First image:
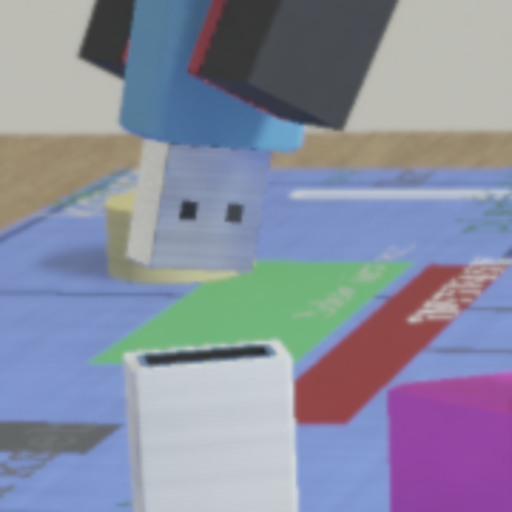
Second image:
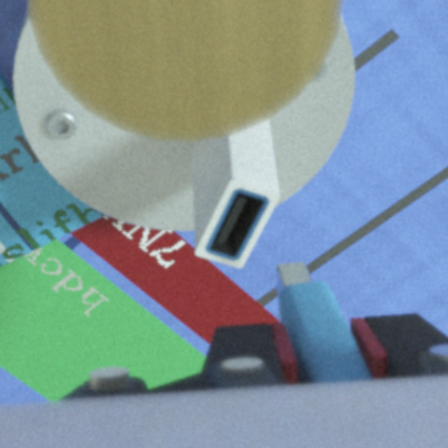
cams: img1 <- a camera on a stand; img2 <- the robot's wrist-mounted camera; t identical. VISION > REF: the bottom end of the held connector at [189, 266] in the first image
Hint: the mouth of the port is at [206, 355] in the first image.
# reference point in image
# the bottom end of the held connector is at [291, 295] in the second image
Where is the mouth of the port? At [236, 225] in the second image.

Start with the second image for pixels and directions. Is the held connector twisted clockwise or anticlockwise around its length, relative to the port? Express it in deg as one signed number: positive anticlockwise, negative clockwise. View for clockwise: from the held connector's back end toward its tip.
26
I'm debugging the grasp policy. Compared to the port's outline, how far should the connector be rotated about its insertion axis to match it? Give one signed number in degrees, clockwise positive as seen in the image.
26°
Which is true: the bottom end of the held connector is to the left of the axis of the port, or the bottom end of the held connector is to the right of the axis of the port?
Right
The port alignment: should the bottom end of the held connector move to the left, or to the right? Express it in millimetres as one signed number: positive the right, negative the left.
-7
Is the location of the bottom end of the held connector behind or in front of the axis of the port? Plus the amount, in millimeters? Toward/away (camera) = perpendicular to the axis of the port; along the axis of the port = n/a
7 mm behind
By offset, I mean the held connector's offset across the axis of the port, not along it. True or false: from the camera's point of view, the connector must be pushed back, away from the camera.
False
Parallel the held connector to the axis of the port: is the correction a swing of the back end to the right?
No
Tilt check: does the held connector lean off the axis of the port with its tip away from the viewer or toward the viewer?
Away
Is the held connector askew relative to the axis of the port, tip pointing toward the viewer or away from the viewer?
Away
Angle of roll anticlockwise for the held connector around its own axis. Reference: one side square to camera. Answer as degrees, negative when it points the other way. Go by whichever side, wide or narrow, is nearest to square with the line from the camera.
-16
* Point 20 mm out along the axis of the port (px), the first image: [196, 155]
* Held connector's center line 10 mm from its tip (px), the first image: [205, 161]
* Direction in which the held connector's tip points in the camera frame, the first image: [-0.15, 0.93, 0.34]
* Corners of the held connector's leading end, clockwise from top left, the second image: [275, 263], [304, 260], [306, 326], [279, 330]
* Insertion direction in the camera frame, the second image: [-0.01, -0.62, 0.78]
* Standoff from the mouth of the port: 11 mm
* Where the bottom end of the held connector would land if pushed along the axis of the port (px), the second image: [285, 253]
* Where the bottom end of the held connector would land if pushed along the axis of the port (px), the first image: [195, 379]
